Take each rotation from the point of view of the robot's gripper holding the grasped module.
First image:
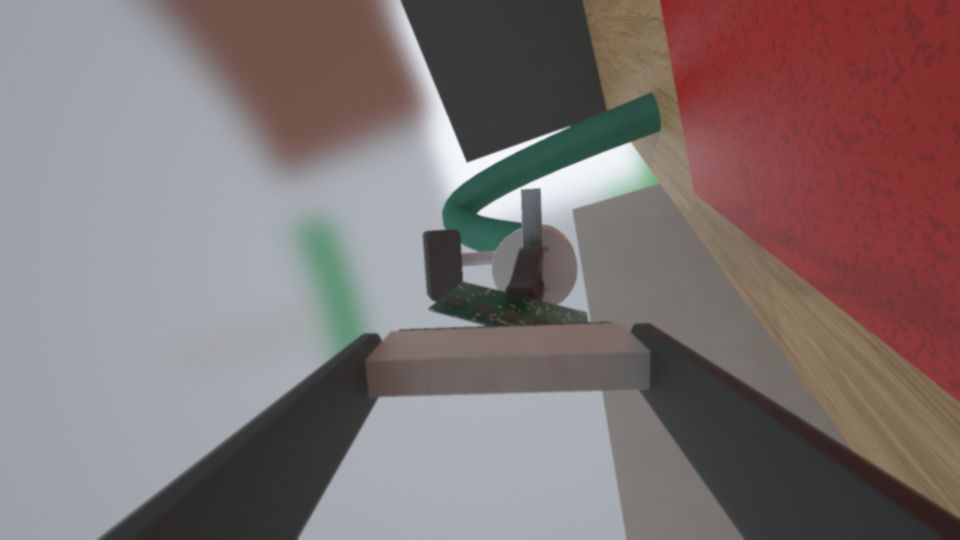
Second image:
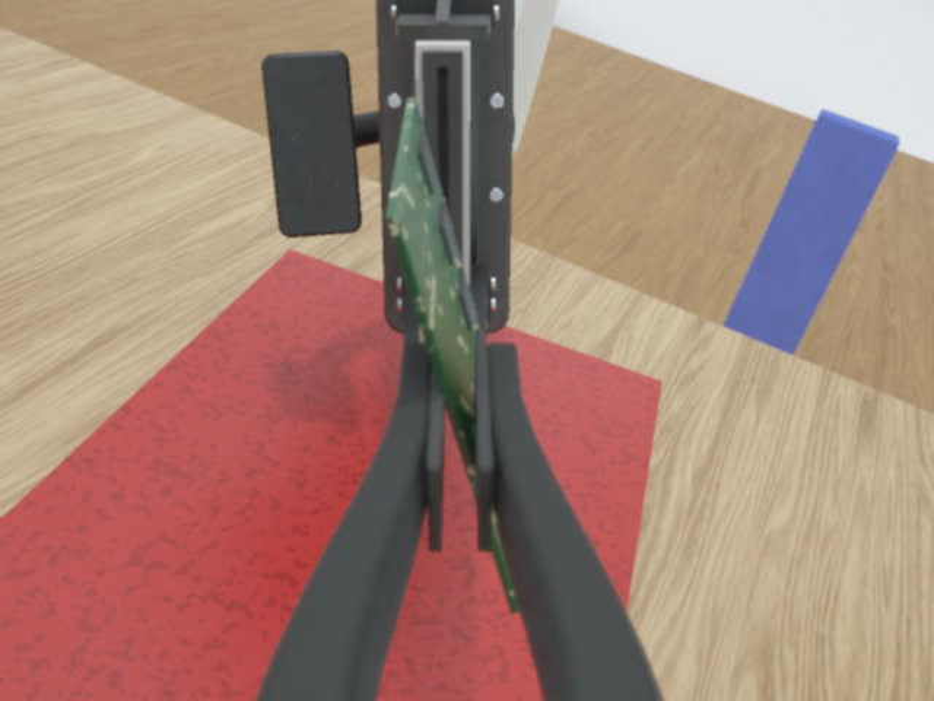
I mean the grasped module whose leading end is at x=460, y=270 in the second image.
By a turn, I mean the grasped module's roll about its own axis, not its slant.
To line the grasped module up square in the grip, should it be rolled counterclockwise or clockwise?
Clockwise
